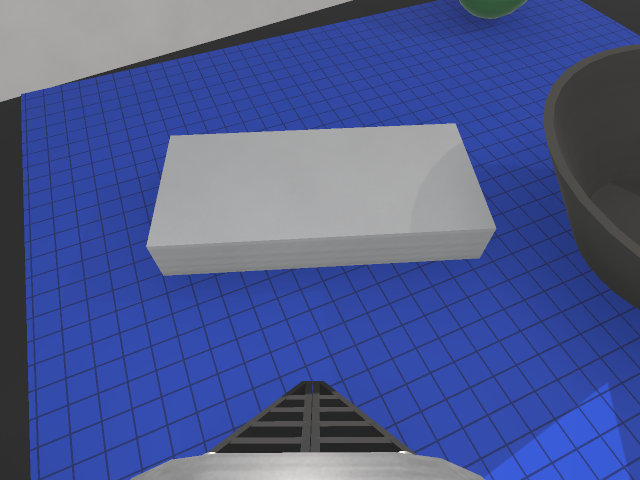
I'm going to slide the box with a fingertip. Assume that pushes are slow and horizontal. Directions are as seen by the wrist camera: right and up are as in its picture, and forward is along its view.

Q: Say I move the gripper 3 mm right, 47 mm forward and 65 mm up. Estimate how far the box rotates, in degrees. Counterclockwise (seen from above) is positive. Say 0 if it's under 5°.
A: 0

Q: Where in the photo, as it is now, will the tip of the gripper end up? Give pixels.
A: (320, 199)

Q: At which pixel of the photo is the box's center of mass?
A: (318, 194)

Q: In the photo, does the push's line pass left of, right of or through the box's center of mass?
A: Through it
